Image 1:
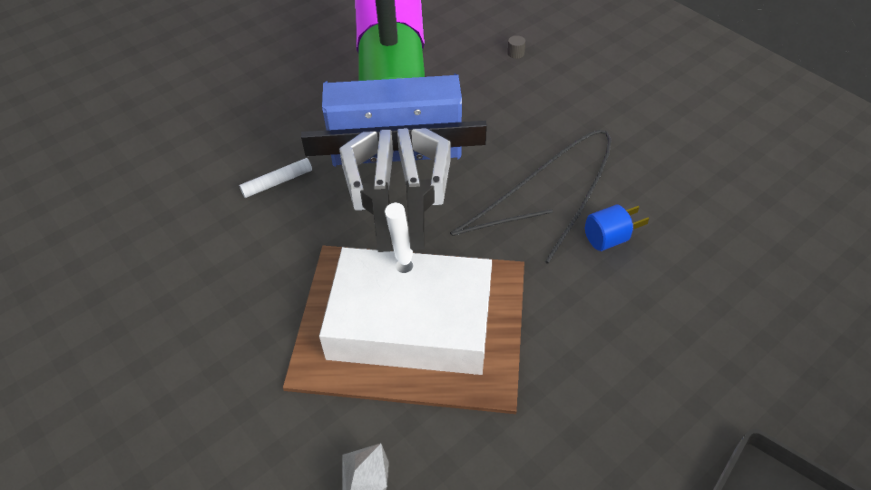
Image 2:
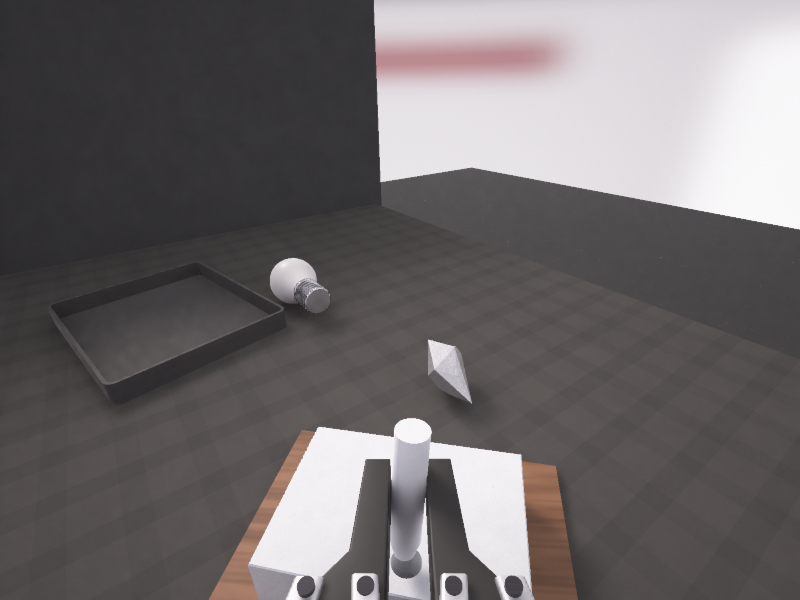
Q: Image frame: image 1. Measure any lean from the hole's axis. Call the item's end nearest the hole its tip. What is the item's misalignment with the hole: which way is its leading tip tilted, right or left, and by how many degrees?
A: Right, 4 degrees

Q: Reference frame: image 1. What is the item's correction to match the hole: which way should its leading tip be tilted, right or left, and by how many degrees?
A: Left, 4 degrees

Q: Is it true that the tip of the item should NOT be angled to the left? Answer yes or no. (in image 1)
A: no

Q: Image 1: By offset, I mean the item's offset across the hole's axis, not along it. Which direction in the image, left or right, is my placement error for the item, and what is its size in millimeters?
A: Right, 1 mm

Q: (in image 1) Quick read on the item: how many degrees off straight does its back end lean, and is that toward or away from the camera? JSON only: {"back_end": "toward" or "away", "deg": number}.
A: {"back_end": "toward", "deg": 5}

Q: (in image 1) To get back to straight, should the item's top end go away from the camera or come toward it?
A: Away

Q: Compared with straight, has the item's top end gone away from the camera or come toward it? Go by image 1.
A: Toward
